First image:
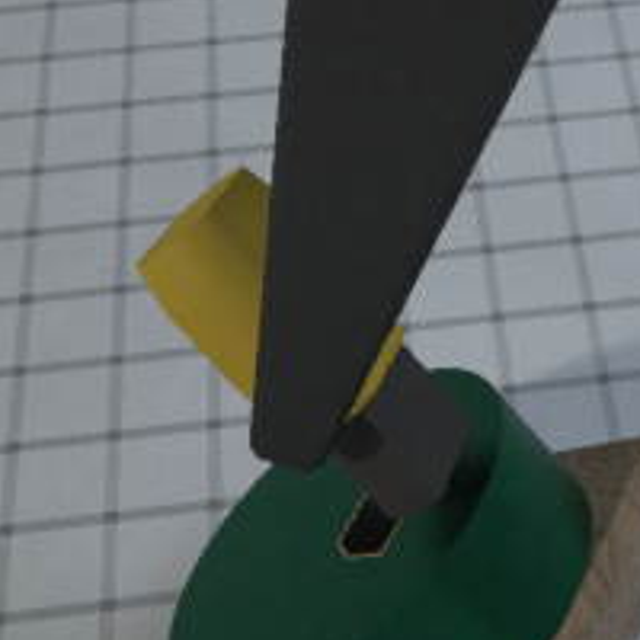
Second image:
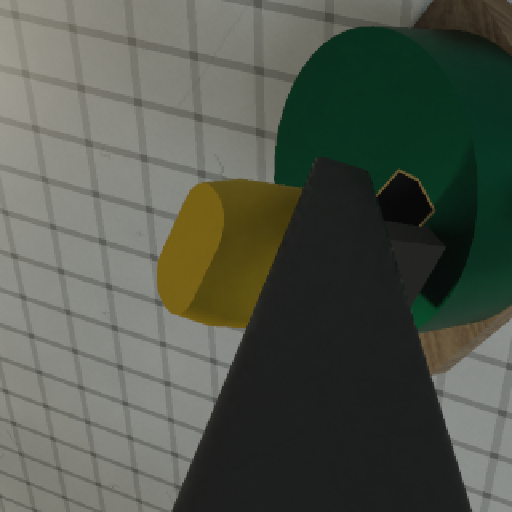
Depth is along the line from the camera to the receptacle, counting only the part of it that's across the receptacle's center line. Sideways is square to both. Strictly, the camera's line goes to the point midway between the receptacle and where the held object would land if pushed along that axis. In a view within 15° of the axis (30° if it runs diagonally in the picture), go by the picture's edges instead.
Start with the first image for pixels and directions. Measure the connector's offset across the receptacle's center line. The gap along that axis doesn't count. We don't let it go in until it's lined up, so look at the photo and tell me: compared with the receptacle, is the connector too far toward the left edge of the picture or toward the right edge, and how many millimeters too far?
Toward the right edge, 5.9 mm

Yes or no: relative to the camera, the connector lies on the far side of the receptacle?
No

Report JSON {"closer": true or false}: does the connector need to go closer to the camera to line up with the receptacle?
{"closer": false}

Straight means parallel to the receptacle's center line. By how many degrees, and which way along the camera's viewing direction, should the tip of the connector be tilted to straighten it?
10° away from the camera
